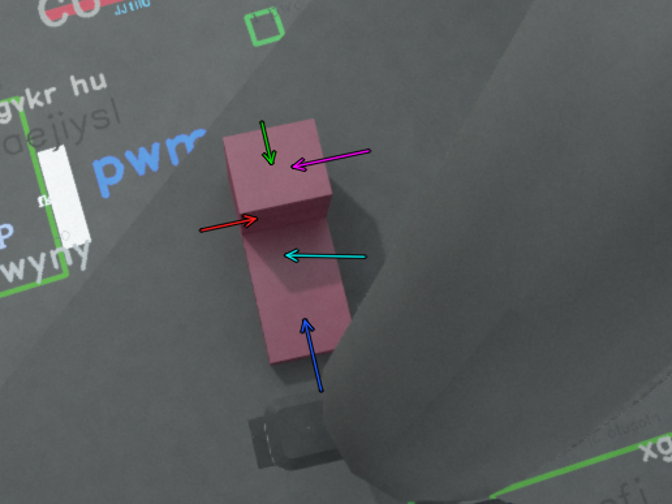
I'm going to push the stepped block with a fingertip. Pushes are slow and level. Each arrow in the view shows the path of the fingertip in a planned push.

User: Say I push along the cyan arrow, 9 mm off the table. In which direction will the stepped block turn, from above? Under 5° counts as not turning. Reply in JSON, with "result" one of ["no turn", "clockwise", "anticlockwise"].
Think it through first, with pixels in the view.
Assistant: The push goes from (364, 256) to (286, 255).
In the view, it goes mostly left.
The center of mass is at (283, 215). Projected to the push's height, it's at (282, 222).
The push's line passes below the center of mass.
Pushing left, below the center of mass, turns it clockwise.
Answer: {"result": "clockwise"}
